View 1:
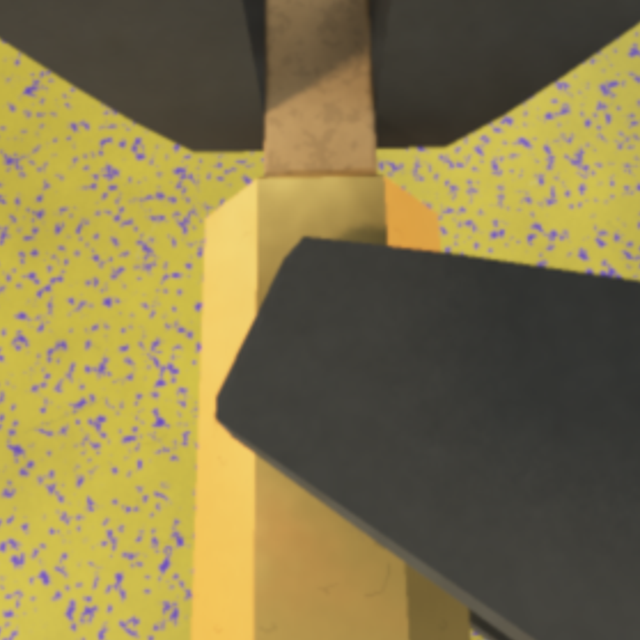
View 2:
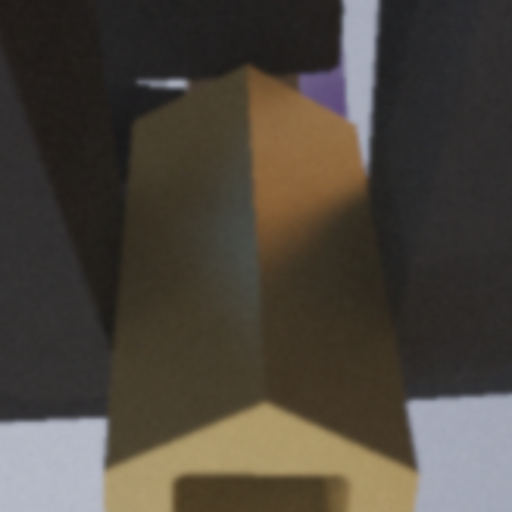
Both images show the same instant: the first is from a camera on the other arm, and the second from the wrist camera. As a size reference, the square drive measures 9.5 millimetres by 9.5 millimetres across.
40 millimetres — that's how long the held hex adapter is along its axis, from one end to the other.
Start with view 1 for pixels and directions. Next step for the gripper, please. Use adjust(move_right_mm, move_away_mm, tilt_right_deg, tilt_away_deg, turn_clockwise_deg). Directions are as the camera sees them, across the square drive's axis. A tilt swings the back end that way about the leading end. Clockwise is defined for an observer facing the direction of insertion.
adjust(0.0, 0.0, 0, 0, 0)
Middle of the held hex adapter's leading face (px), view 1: [321, 212]
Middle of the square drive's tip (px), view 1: [321, 191]
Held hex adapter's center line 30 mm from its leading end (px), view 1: [330, 601]
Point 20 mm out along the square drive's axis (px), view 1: [326, 429]
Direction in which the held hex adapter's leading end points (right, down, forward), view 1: [-0.02, -0.88, 0.47]
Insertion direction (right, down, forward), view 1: [-0.02, -0.88, 0.47]
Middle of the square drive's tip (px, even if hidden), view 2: [243, 163]
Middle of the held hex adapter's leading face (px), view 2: [243, 176]
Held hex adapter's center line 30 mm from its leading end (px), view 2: [253, 420]
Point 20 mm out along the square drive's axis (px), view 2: [249, 307]
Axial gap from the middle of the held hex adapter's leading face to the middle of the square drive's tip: 2.0 mm
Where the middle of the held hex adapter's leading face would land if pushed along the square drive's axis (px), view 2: [243, 163]
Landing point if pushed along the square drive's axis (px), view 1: [321, 191]
